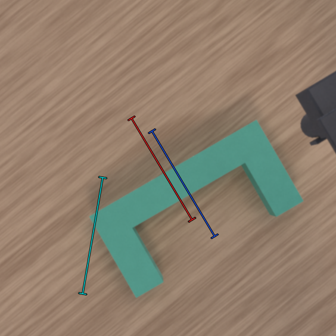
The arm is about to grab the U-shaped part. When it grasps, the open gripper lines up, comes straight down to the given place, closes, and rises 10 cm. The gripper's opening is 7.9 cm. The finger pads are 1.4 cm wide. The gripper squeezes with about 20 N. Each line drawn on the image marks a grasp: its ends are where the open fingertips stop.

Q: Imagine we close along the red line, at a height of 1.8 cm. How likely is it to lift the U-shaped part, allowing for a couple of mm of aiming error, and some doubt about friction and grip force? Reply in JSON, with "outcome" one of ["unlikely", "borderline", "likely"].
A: {"outcome": "likely"}
